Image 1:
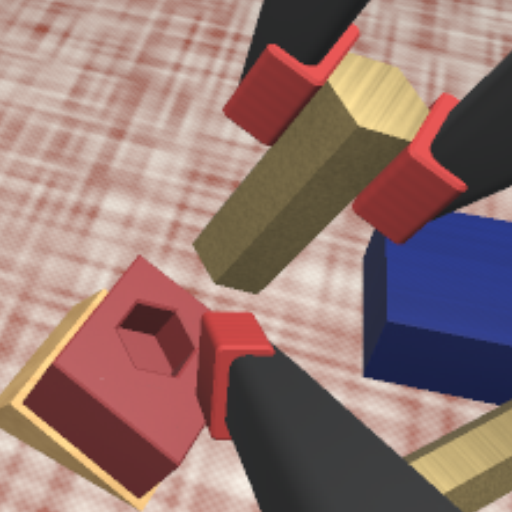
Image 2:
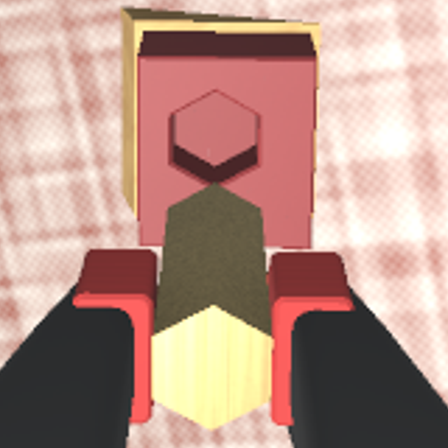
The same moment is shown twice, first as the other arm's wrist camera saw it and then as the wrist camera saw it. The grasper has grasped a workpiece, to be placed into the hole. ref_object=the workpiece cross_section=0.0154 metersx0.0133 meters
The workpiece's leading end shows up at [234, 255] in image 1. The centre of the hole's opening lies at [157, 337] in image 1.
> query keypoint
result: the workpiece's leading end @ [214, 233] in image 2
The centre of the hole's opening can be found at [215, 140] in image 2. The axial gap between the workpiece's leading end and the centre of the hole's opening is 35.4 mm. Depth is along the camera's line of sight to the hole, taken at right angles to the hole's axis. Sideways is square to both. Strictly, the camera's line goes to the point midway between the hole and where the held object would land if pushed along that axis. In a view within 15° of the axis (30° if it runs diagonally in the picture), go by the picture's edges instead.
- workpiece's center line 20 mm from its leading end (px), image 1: [296, 187]
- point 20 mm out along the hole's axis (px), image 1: [201, 288]
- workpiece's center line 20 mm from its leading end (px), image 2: [213, 290]
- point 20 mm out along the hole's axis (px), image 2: [214, 179]
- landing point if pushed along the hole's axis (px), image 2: [215, 157]
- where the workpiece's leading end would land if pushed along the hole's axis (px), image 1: [150, 347]
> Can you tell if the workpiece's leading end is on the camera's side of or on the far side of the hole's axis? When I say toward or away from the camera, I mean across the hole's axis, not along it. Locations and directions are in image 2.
far side
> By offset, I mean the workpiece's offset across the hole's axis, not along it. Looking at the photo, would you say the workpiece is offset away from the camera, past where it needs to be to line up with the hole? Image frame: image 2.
Yes
